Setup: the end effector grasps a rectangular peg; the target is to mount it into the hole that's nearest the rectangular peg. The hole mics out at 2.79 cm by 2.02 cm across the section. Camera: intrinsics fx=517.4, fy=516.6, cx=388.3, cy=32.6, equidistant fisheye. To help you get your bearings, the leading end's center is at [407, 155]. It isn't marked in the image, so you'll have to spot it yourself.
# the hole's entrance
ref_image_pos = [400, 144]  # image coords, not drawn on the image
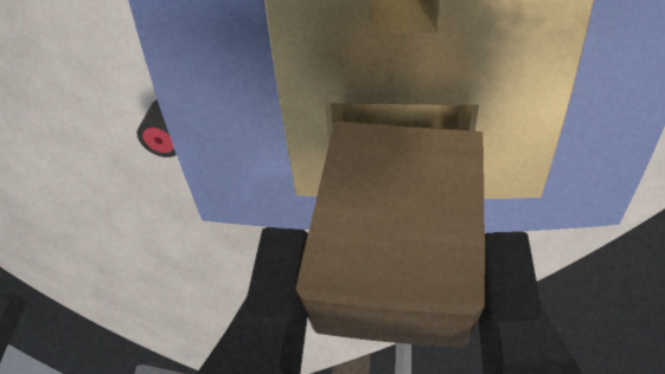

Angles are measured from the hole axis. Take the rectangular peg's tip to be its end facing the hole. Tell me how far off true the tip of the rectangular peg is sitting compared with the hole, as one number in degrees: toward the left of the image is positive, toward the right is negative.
-5°
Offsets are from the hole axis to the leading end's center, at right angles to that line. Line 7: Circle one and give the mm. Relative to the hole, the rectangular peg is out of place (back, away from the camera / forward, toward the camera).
Forward, toward the camera, 2 mm
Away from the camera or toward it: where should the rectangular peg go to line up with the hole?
Away from it
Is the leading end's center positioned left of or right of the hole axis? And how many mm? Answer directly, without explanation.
1 mm right
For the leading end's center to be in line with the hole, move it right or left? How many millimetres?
1 mm left
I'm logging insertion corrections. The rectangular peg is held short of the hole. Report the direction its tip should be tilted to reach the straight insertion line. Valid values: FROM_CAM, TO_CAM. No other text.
FROM_CAM
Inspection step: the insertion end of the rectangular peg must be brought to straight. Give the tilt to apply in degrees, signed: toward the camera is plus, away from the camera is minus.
-7°
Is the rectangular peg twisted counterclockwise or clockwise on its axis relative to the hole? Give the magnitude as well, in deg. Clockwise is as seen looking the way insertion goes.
0 degrees
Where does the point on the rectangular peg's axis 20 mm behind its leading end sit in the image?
[398, 244]
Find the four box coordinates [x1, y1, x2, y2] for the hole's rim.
[329, 106, 473, 177]
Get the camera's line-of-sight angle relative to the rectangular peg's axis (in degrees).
53
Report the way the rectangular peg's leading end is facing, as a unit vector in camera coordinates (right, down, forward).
[0.10, -0.63, 0.77]
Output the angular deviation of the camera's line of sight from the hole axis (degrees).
45
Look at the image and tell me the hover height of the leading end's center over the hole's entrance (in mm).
5
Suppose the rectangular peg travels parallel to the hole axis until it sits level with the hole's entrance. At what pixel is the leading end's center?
[407, 139]
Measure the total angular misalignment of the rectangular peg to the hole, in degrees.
8
